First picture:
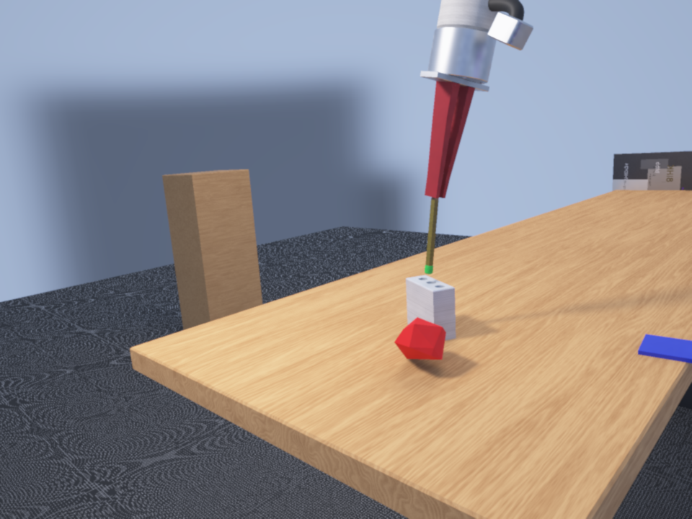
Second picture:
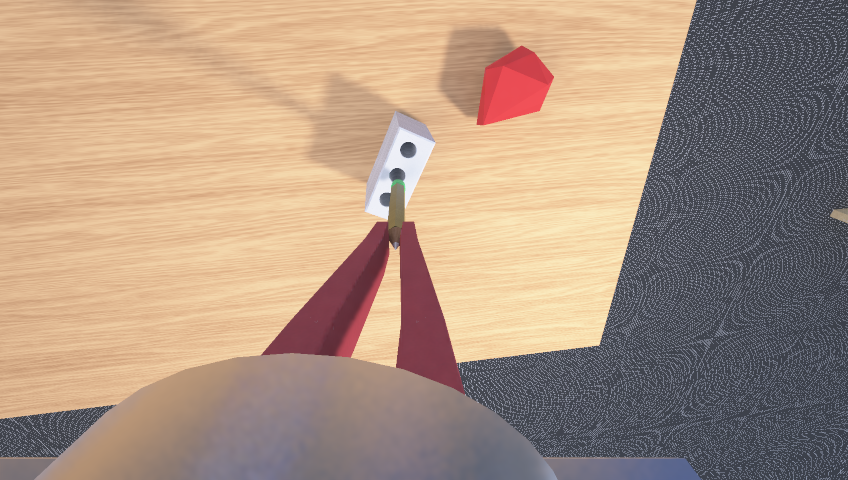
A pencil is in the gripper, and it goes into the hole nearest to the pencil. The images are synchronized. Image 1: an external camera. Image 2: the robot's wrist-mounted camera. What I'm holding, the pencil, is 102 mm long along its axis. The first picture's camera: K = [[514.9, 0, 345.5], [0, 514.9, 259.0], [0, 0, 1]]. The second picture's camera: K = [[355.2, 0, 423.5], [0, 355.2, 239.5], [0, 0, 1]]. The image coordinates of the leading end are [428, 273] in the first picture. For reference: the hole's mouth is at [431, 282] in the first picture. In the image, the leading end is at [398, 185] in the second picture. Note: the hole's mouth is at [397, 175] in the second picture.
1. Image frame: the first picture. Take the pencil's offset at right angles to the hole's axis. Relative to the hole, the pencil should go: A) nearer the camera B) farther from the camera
A
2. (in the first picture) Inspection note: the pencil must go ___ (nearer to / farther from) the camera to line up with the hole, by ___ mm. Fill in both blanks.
Nearer to, 2 mm
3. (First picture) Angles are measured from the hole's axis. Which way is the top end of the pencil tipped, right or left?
It's tipped right.
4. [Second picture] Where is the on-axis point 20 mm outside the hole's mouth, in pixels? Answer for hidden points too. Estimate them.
[398, 185]
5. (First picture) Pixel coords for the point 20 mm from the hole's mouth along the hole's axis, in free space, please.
[430, 265]
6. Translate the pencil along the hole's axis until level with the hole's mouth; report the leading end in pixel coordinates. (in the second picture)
[397, 180]
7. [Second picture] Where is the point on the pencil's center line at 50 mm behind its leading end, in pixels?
[397, 209]
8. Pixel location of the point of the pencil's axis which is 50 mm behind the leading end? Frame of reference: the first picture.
[432, 231]
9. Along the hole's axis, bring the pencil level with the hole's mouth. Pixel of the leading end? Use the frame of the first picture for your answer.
[428, 281]
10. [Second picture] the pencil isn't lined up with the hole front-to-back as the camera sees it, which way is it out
back, away from the camera
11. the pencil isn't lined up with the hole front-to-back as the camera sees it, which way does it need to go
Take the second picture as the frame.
forward, toward the camera
